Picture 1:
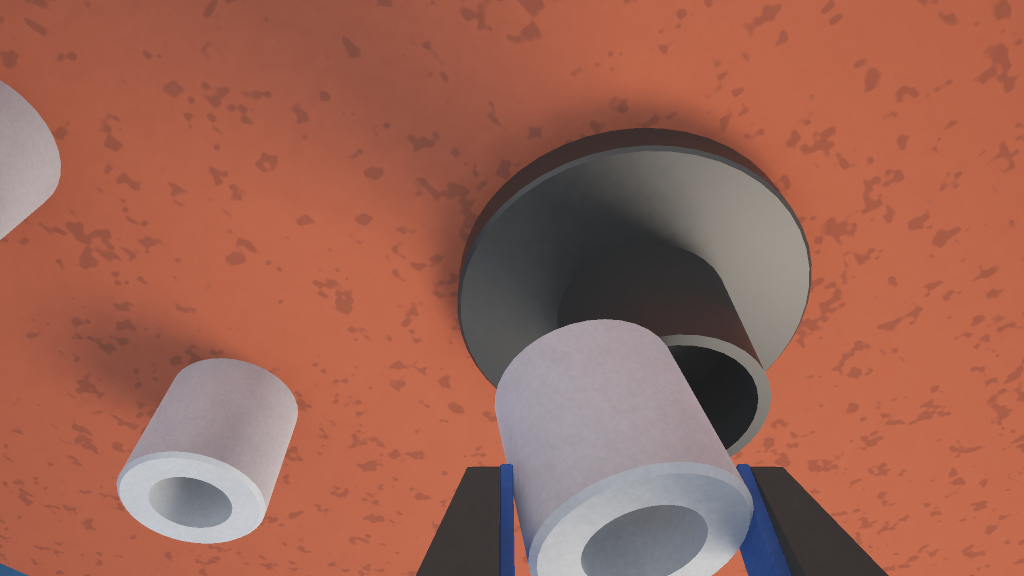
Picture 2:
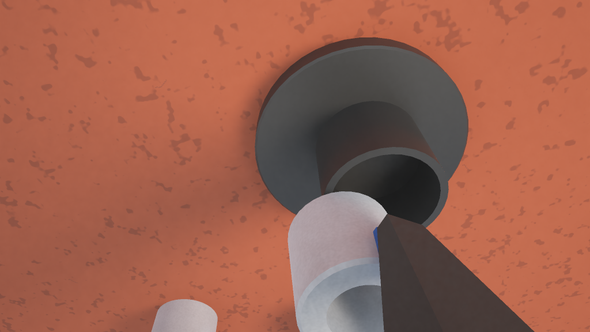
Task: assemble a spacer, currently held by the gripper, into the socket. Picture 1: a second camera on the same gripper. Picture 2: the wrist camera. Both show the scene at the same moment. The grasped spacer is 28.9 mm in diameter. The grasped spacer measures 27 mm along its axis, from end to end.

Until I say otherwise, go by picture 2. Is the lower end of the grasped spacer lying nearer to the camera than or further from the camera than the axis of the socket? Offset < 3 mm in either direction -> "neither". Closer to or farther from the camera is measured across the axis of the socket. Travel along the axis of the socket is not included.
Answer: Further
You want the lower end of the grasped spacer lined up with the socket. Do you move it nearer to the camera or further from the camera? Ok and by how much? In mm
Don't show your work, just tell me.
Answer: Nearer, 7 mm
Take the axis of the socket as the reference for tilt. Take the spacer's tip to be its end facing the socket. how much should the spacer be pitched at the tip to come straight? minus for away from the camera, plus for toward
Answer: +8°
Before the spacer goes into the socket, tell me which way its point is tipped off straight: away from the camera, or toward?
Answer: Away
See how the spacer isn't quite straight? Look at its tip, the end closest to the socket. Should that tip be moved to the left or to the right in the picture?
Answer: Right
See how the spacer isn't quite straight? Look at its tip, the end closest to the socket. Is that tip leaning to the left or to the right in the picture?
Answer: Left
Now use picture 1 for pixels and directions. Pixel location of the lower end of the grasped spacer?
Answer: (586, 393)
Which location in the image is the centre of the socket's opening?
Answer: (668, 412)
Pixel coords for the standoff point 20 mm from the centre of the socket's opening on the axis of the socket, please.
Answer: (696, 516)
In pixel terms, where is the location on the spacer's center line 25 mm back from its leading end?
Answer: (638, 530)
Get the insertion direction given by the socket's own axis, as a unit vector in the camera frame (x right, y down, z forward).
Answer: [-0.01, -0.58, 0.82]
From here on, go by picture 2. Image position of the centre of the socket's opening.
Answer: (385, 200)
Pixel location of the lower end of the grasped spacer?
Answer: (339, 237)
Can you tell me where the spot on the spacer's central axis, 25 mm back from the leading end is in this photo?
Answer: (361, 305)
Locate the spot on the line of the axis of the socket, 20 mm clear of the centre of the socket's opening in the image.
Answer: (405, 257)
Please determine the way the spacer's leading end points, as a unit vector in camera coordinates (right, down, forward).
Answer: [-0.08, -0.43, 0.90]
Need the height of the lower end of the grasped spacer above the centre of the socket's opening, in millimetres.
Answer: 3 mm
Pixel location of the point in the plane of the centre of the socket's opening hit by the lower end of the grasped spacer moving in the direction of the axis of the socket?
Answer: (338, 230)
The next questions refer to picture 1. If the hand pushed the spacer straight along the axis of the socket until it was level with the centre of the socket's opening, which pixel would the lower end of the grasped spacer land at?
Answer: (584, 382)
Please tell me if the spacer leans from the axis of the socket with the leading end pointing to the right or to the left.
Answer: Left
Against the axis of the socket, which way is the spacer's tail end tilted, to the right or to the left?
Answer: Right
